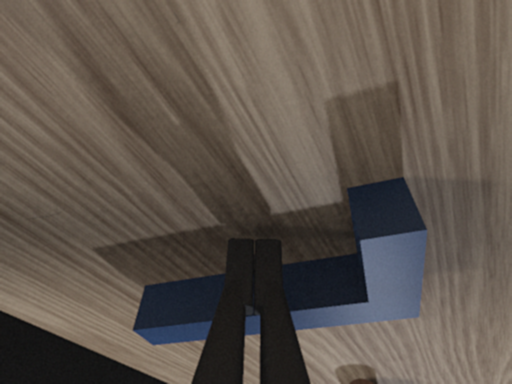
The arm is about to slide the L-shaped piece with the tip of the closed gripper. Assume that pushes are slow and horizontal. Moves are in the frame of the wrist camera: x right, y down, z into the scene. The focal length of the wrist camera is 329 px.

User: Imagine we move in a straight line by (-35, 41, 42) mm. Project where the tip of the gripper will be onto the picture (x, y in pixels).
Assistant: (187, 311)

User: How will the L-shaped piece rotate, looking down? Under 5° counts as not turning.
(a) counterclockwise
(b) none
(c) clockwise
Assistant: a
